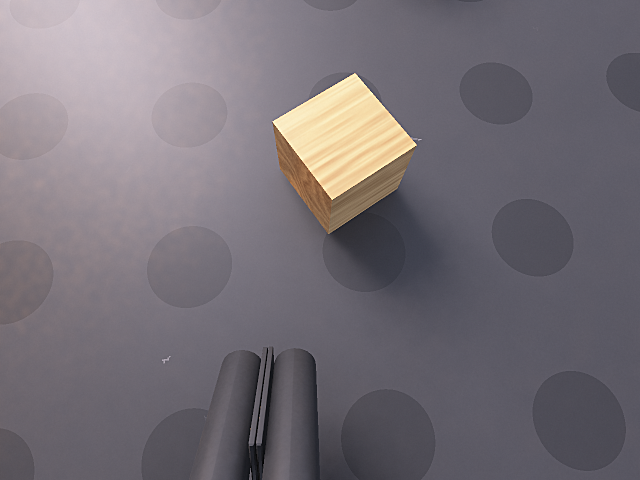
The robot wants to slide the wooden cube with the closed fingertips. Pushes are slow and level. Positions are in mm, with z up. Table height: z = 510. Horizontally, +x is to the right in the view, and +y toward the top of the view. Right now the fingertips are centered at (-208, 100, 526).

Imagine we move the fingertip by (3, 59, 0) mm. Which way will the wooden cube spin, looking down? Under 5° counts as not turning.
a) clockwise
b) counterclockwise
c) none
a
